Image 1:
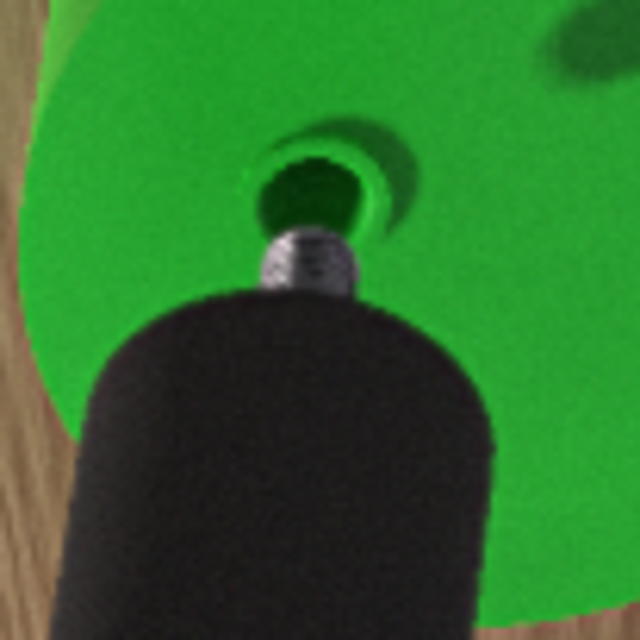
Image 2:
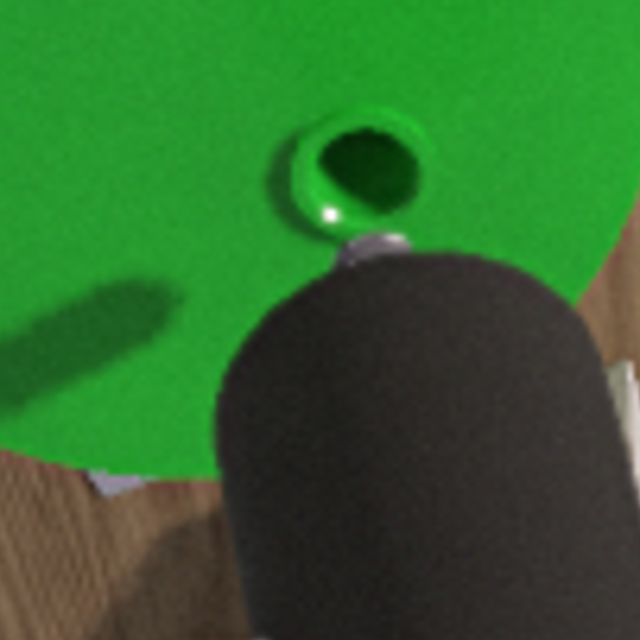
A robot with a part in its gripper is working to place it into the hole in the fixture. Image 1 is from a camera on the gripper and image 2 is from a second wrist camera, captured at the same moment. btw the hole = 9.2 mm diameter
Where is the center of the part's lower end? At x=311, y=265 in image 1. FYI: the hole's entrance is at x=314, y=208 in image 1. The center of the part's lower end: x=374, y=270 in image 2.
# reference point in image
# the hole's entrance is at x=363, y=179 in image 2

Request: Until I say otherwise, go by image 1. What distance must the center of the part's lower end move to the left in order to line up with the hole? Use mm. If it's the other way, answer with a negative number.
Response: -0.4

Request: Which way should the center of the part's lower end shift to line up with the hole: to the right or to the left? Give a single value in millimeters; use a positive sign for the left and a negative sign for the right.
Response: -0.4

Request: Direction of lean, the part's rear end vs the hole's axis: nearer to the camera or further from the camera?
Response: further

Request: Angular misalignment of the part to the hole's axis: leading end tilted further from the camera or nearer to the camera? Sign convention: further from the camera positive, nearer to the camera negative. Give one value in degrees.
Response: -3.0

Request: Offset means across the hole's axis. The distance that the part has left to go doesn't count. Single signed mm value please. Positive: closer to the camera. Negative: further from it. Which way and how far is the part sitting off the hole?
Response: 1.9

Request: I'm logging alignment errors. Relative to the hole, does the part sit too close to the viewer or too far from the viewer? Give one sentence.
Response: It sits too close to the viewer.

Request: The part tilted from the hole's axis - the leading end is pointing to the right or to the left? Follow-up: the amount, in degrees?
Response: 6.4° right
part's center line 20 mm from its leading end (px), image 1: x=288, y=432
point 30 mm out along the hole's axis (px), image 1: x=324, y=427
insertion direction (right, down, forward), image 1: [0.06, -0.72, 0.69]
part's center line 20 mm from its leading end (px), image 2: x=407, y=404
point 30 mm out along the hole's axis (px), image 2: x=370, y=389
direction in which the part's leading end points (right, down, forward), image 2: [-0.12, -0.63, 0.77]
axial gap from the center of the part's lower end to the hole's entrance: 11.5 mm
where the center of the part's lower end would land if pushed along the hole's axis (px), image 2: x=371, y=196
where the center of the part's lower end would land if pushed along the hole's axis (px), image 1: x=308, y=189

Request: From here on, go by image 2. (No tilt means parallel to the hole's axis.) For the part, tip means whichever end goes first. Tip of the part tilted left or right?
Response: Left
